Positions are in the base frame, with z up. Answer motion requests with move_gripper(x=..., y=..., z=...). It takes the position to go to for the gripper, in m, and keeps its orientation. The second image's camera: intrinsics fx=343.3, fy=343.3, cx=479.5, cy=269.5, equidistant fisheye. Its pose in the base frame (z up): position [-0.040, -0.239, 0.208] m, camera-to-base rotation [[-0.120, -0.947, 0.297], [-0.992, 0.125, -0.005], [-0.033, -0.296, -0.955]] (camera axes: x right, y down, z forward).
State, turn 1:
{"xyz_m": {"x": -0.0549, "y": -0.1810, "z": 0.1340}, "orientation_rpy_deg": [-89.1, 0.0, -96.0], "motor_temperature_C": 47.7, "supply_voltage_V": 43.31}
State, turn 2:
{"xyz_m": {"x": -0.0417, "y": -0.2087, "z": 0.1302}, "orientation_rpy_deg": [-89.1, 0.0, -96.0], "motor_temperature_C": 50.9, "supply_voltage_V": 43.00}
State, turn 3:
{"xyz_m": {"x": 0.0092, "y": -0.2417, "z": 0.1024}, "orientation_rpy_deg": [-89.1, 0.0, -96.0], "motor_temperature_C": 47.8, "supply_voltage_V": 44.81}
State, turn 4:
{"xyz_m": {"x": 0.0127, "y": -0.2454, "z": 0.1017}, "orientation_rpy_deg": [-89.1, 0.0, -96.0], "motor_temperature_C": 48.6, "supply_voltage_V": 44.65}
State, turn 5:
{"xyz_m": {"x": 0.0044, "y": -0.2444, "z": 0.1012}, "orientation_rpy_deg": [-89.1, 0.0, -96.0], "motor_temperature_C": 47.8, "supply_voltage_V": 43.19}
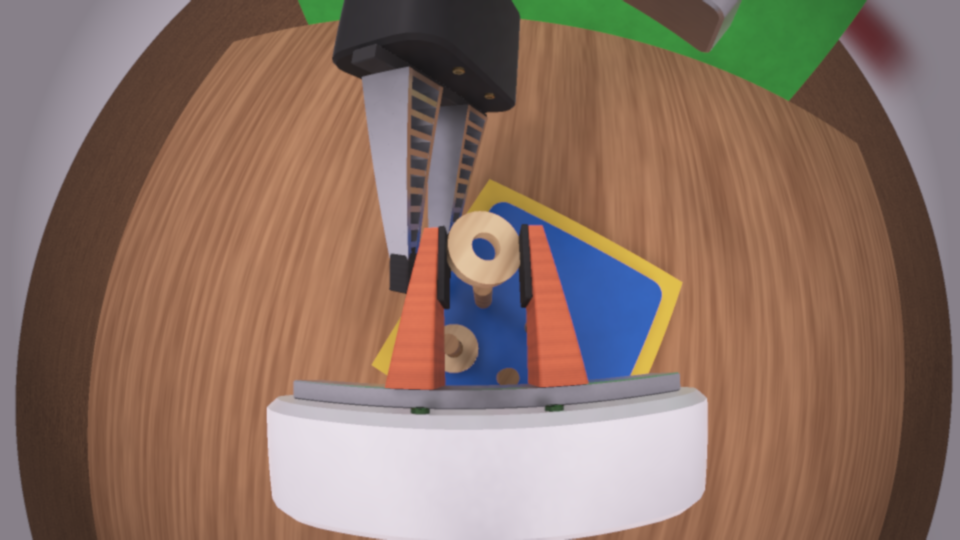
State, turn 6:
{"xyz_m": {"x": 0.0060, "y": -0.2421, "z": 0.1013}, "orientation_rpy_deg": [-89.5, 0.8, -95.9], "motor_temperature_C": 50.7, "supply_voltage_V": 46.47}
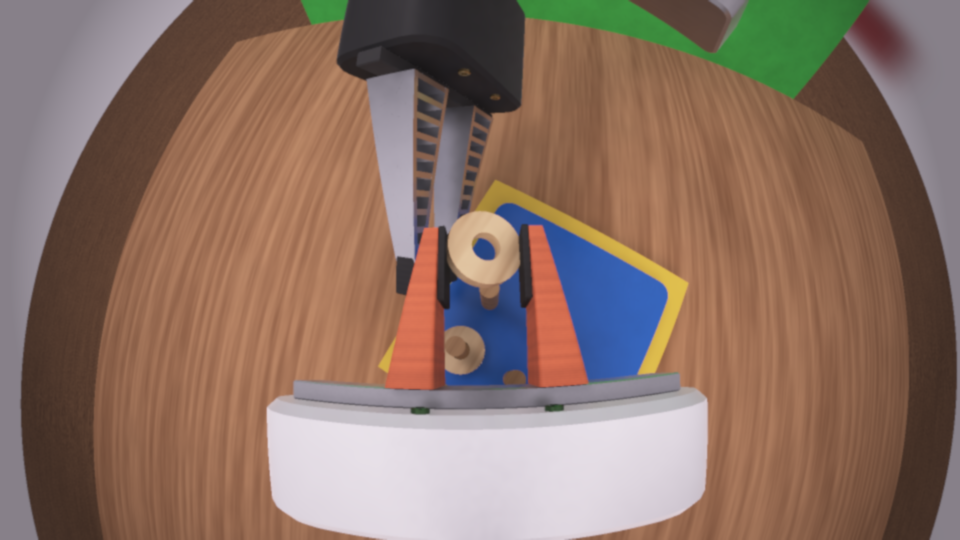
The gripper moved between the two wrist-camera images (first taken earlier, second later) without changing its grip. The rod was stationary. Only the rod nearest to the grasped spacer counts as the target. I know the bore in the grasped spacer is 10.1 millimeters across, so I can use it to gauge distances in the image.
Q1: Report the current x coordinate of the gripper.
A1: 0.0060 m
